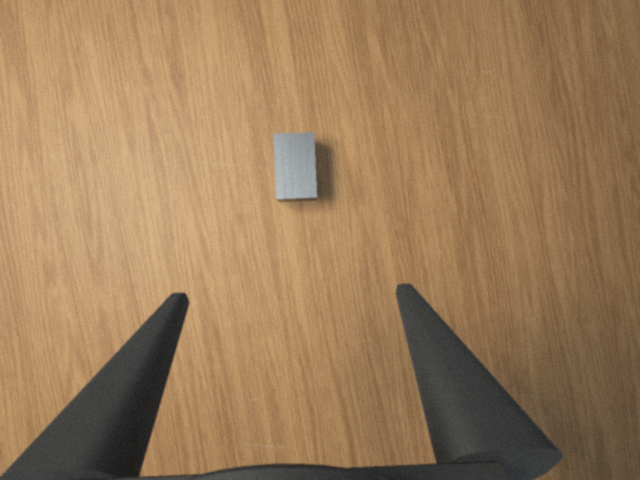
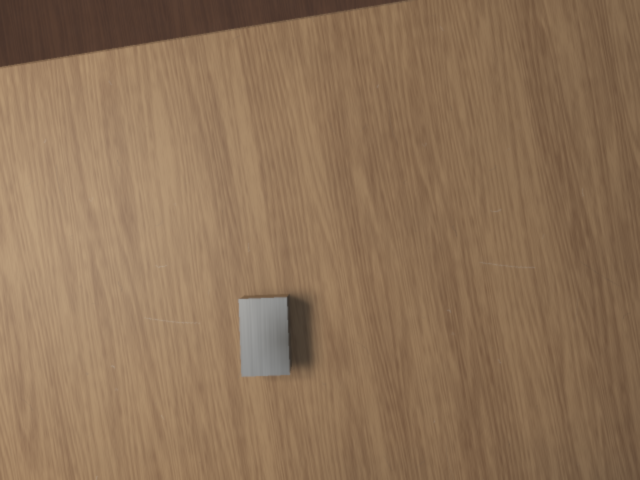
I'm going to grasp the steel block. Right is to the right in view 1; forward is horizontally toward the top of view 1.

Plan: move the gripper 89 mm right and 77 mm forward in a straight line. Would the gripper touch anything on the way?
No.
